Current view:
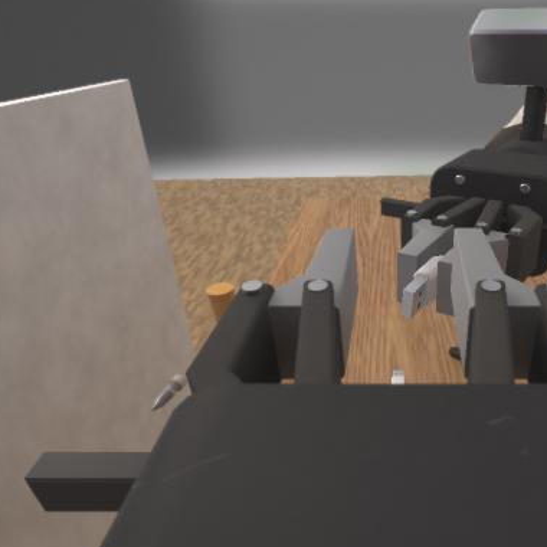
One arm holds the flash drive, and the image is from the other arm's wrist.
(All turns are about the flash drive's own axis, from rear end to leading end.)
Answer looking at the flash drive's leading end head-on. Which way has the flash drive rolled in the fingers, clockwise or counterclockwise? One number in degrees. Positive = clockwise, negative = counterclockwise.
6
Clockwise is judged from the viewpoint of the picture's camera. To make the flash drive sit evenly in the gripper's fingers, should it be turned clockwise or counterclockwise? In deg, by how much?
6° counterclockwise
